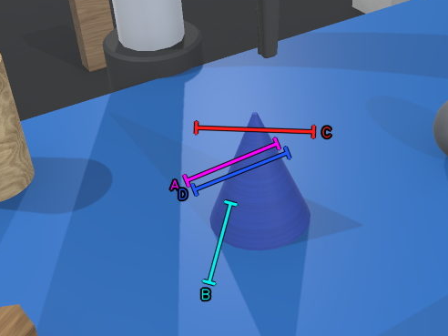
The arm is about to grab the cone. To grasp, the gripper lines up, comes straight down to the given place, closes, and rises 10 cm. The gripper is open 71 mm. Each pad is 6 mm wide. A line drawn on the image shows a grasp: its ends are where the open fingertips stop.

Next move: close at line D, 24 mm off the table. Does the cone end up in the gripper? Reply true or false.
false
